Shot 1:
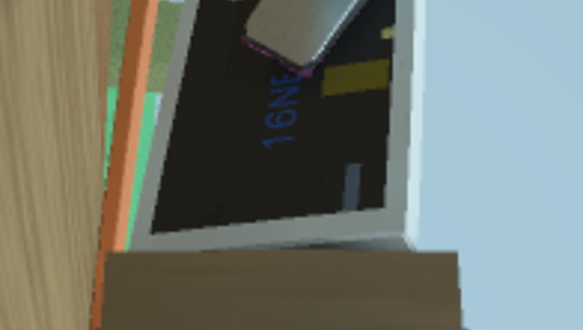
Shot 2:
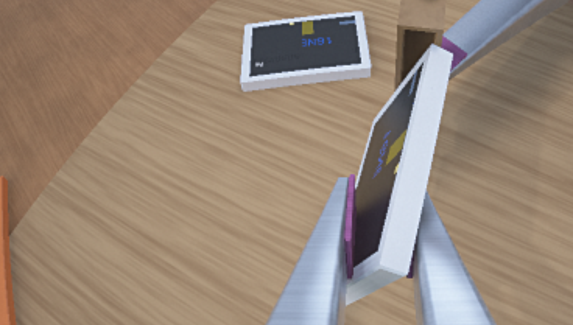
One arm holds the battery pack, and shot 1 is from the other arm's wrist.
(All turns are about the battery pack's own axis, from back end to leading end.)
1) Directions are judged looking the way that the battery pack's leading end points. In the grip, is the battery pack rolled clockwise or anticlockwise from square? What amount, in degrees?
clockwise, 22°
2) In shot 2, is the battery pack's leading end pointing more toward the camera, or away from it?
away
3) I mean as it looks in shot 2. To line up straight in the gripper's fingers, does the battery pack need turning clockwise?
no
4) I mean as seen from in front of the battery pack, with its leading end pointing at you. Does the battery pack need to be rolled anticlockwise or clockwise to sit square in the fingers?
clockwise
